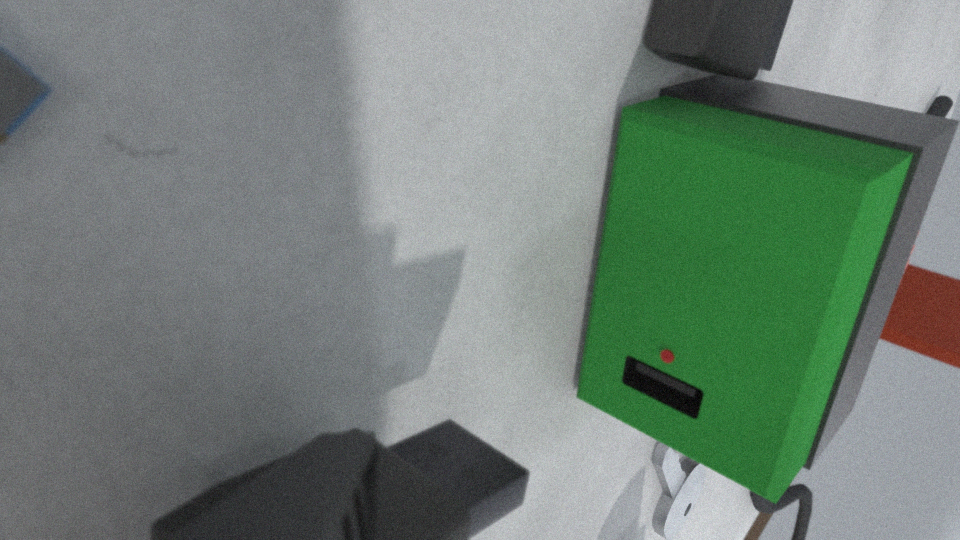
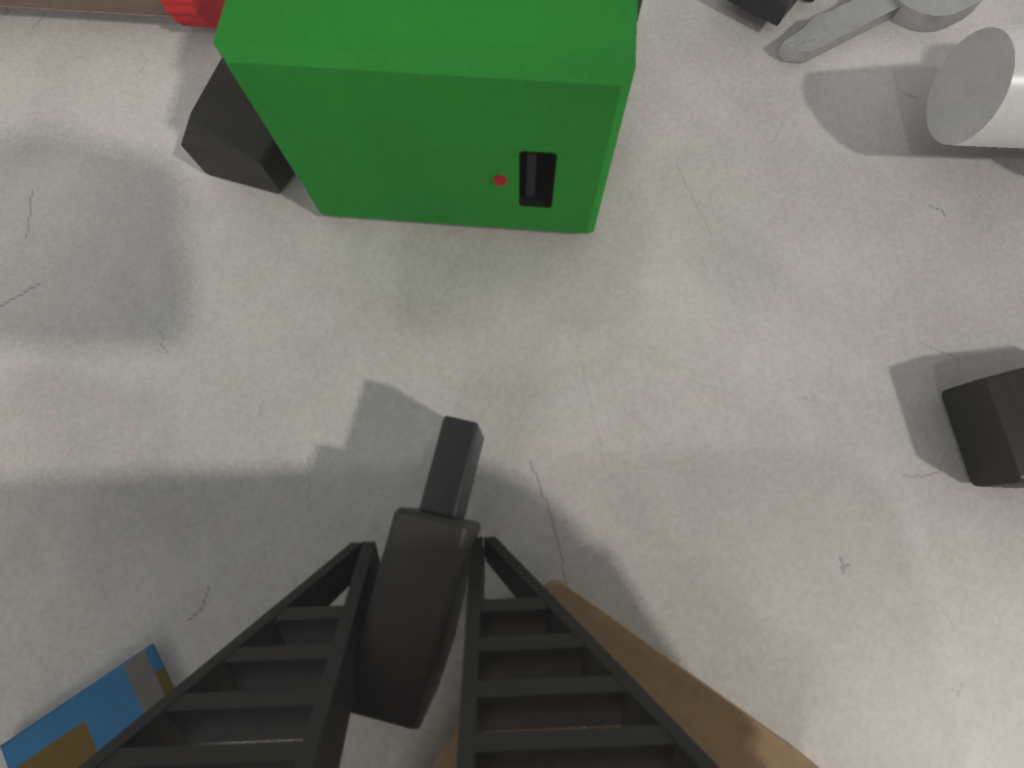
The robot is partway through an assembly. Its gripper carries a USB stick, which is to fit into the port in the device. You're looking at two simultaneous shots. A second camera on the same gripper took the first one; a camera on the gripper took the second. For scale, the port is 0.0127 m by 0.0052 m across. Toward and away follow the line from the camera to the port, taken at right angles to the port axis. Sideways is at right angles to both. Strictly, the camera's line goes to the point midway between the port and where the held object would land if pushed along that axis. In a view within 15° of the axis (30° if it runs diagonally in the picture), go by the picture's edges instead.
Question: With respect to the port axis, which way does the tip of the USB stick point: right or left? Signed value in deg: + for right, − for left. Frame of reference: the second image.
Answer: 8.1

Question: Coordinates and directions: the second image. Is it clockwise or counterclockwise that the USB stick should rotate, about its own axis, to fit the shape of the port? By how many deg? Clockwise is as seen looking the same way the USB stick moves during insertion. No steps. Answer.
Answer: 0.0°

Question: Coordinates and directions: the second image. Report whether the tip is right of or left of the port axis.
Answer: left

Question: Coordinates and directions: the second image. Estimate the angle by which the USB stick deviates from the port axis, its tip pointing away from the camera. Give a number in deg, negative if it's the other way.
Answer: -1.8

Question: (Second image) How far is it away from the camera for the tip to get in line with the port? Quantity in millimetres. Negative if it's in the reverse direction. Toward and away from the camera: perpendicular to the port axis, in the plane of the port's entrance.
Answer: -3.5

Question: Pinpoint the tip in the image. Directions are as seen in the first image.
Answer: x=485, y=459

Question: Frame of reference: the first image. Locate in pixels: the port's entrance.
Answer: x=661, y=386

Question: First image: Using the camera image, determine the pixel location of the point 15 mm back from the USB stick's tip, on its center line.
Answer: x=383, y=514

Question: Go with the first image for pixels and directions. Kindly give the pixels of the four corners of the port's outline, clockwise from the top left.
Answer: x=626, y=354, x=704, y=390, x=697, y=420, x=621, y=382

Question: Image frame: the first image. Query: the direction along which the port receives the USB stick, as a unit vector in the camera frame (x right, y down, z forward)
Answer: [0.66, -0.29, 0.69]

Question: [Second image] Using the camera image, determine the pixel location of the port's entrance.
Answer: x=536, y=181

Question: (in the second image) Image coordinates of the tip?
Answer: x=466, y=426

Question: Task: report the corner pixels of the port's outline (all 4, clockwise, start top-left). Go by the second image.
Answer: x=519, y=150, x=557, y=153, x=551, y=208, x=518, y=205

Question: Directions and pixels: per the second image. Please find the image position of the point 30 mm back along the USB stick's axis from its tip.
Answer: x=405, y=663

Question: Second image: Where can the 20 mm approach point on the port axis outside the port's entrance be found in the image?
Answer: x=525, y=306

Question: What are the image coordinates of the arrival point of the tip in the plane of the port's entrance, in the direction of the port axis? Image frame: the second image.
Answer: x=492, y=191

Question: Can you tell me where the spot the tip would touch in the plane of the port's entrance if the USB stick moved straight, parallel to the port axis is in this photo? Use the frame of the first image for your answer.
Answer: x=650, y=339

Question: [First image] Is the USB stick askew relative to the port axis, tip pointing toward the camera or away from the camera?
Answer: away

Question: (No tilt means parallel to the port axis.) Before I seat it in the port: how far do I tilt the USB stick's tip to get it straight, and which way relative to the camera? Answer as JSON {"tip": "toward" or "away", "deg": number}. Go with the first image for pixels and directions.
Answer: {"tip": "toward", "deg": 6.3}

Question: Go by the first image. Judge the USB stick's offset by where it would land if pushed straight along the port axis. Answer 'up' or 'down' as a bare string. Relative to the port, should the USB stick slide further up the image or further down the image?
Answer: down

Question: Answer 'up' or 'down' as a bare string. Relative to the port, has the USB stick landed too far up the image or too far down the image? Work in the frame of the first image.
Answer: up
